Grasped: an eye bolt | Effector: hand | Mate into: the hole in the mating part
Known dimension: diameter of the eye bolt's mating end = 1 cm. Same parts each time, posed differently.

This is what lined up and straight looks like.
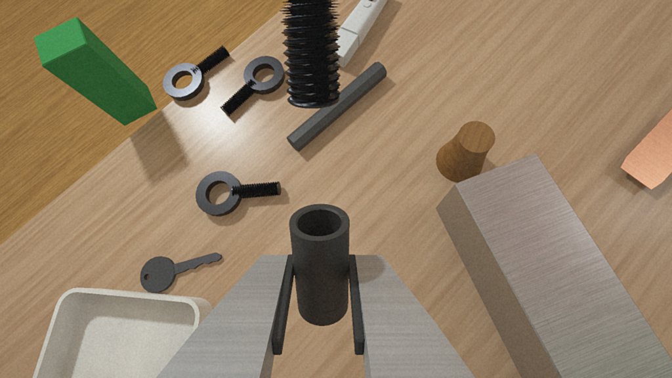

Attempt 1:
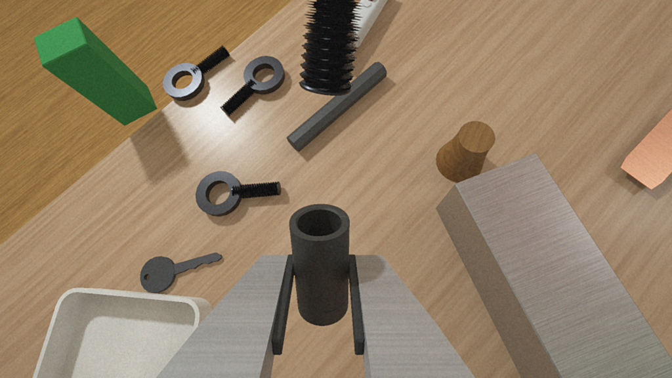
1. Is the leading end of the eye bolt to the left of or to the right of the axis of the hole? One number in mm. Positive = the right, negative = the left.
+2

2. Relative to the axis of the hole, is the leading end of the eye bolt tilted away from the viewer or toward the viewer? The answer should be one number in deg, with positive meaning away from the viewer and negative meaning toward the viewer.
-1

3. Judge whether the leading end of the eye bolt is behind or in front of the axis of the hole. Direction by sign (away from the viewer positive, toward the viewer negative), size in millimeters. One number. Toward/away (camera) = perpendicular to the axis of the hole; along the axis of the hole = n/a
+1

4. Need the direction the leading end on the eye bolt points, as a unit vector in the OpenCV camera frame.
[-0.13, 0.85, 0.50]

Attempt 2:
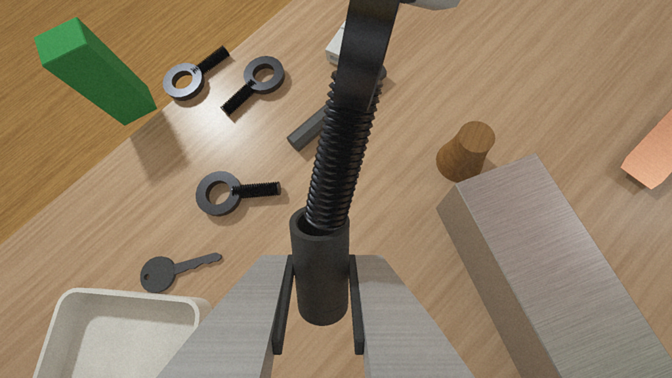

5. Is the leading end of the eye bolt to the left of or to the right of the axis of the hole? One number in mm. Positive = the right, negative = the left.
+1

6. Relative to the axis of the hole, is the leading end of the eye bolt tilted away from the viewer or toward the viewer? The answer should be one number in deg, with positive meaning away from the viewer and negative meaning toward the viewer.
-1

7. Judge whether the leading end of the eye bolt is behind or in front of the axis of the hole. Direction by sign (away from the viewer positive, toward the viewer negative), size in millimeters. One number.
-1

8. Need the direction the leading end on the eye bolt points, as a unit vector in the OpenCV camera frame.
[-0.20, 0.85, 0.50]
